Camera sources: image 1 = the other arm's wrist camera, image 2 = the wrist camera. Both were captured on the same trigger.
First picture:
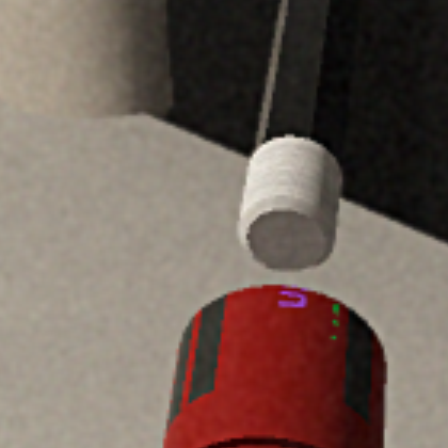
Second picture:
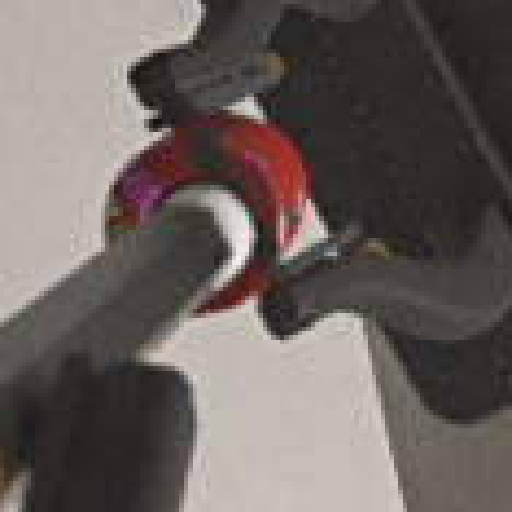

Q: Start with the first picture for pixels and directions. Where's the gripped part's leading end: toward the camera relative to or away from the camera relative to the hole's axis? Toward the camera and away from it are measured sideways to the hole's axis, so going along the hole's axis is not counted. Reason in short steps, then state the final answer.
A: Leading end at (286, 240), hole at (284, 362)
Gap along the axis ≈ 15.5 mm
Pushed straight in, it lands at (276, 335)
Its miss has a component of 25.5 px toward the camera
Scale that way ≈ 7.53 px/mm
Offset = 25.5 / 7.53 = 3.4 mm
Final answer: toward

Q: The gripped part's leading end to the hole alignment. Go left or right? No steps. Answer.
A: right

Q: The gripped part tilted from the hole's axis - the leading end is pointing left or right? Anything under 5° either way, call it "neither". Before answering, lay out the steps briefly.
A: Leading end at (286, 240)
30 mm back along its center line: (308, 87)
If it were straight, that would be at (302, 84)
The difference has a component of 6.2 px right
At about 8.82 px/mm, that's 6.2 / 8.82 = 0.7 mm
Its rear end leans asin(0.7 / 30) = 1° that way, so its leading end points left
Final answer: neither

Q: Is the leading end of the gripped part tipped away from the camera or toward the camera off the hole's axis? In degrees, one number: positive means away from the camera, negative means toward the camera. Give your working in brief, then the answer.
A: Leading end at (286, 240)
30 mm back along its center line: (308, 87)
If it were straight, that would be at (302, 84)
The difference has a component of 2.2 px away from the camera
At about 7.29 px/mm, that's 2.2 / 7.29 = 0.3 mm
Its rear end leans asin(0.3 / 30) = 1° that way, so its leading end points toward the camera
Final answer: -1
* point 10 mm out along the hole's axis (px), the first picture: (290, 299)
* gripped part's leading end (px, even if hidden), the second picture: (204, 233)
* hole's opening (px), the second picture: (193, 227)
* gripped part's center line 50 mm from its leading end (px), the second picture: (119, 308)
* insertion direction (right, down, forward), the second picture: [-0.07, -0.20, 0.98]
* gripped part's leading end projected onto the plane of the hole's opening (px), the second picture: (221, 213)

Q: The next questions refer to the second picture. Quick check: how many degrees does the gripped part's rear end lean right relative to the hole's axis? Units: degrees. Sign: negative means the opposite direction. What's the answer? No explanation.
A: -1

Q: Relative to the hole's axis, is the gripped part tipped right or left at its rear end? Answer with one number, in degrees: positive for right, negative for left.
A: -1

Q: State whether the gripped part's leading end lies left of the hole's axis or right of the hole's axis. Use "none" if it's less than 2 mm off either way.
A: right

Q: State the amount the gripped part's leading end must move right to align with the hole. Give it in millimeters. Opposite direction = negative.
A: -3.2

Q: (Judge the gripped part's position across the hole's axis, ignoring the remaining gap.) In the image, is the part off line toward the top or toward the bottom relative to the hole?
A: Toward the top

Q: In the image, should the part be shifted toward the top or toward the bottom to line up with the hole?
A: Toward the bottom
